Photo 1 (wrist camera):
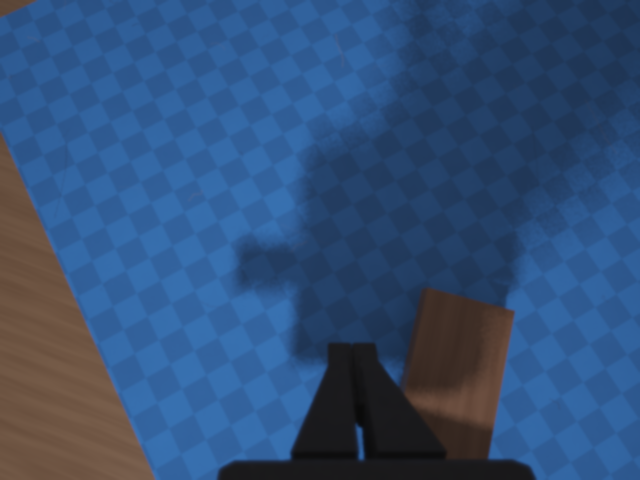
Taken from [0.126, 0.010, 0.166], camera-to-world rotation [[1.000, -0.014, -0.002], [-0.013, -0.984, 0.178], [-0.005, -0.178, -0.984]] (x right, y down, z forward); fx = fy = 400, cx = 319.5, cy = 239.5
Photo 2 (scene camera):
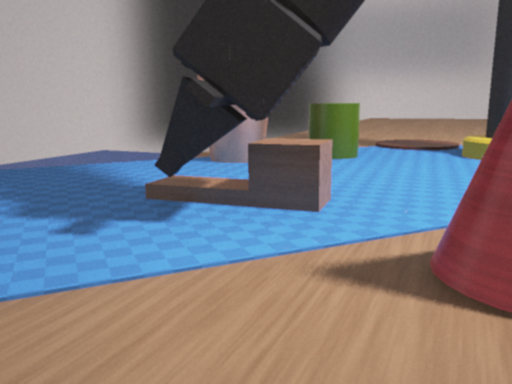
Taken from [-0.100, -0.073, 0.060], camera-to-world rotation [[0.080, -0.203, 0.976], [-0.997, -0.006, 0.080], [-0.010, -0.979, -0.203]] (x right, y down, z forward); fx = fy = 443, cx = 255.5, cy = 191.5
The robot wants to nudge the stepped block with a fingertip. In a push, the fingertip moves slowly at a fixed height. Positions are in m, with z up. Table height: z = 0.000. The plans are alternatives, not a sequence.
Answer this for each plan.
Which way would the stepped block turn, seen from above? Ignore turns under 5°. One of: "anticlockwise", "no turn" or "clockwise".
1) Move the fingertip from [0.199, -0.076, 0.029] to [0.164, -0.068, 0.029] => clockwise
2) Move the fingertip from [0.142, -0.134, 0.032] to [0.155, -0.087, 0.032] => no turn
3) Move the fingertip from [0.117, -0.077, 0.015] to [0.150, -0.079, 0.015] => anticlockwise
